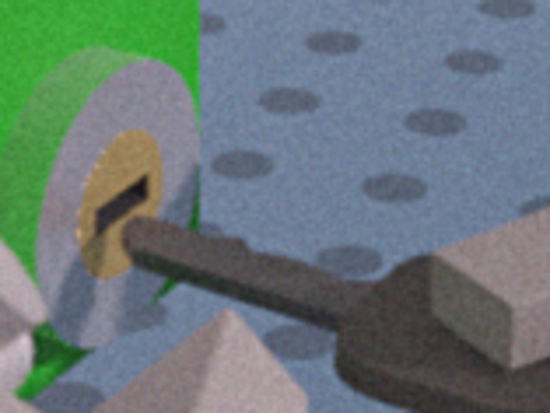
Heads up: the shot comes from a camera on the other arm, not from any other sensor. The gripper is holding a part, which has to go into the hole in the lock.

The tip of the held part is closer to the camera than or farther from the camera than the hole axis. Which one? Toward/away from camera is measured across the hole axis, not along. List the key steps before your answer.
Leading end at [128, 229], hole at [121, 204]
Gap along the axis ≈ 2.5 mm
Pushed straight in, it lands at [104, 222]
Its miss has a component of 10.7 px closer to the camera
Scale that way ≈ 5.49 px/mm
Offset = 10.7 / 5.49 = 1.9 mm
Answer: Closer
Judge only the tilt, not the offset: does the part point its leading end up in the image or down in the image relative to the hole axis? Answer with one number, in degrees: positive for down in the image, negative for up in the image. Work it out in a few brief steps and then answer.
Leading end at [128, 229]
30 mm back along its center line: [431, 326]
If it were straight, that would be at [427, 316]
The difference has a component of 8.6 px down in the image
At about 11.84 px/mm, that's 8.6 / 11.84 = 0.7 mm
Its rear end leans asin(0.7 / 30) = 1° that way, so its leading end points up in the image
Answer: -1
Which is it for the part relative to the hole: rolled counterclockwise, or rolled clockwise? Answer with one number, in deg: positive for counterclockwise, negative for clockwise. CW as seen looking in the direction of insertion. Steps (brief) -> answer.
Across its leading end, its midline runs from [127, 239] to [128, 219]
Matched to the hole, that would run from [127, 239] to [128, 219]
So it's rolled about 0°
Answer: 0
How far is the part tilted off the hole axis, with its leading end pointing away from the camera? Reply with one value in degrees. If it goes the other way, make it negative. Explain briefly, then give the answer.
If it were straight, the part would be seen about 61° from end-on
It's seen about 64° from end-on
Its rear end leans 64 - 61 = 3° farther from the camera, so its leading end points closer to the camera
Answer: -3
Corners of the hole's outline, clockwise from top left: [93, 210], [147, 171], [148, 199], [94, 238]
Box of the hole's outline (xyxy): [93, 171, 148, 238]
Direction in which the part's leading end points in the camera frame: [-0.88, -0.26, 0.41]
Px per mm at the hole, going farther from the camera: 5.4
